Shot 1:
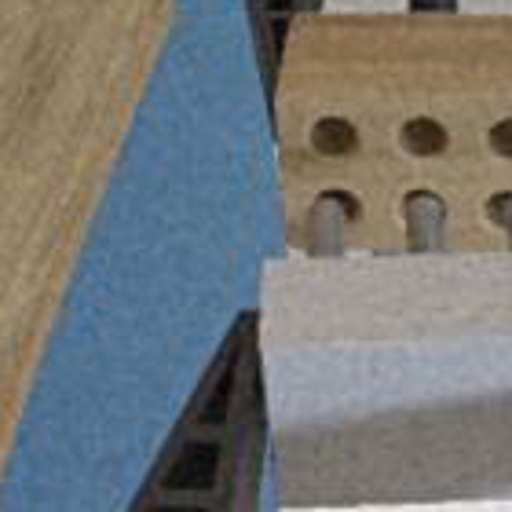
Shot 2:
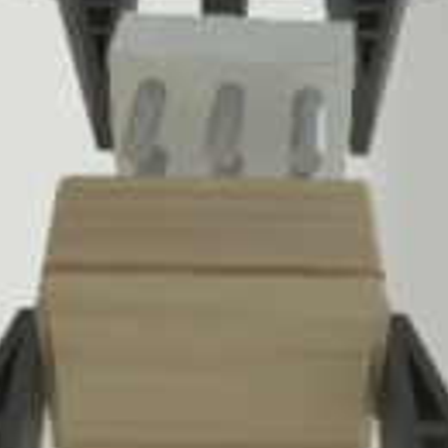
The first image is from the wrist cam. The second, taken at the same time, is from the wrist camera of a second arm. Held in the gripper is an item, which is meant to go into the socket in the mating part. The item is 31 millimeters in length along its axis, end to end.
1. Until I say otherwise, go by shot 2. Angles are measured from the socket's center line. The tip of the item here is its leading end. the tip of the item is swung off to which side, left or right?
left
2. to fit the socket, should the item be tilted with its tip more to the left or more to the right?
right
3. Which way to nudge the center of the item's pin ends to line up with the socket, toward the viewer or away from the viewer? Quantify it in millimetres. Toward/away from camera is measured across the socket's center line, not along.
toward, 3 mm
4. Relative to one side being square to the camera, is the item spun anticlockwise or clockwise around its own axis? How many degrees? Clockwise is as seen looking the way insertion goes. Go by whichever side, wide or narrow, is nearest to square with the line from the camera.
clockwise, 7°
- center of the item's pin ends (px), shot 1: [423, 250]
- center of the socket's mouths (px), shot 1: [420, 176]
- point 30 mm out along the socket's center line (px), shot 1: [415, 322]
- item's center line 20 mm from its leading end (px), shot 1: [435, 359]
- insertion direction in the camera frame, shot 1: [-0.02, -0.70, 0.72]
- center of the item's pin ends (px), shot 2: [219, 188]
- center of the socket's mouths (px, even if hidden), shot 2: [213, 260]
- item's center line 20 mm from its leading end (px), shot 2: [231, 116]
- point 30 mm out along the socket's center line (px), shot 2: [215, 133]
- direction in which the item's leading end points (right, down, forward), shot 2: [-0.09, 0.65, -0.76]
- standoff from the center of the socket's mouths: 20 mm
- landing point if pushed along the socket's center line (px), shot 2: [219, 278]
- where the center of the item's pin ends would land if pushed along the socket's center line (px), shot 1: [426, 158]
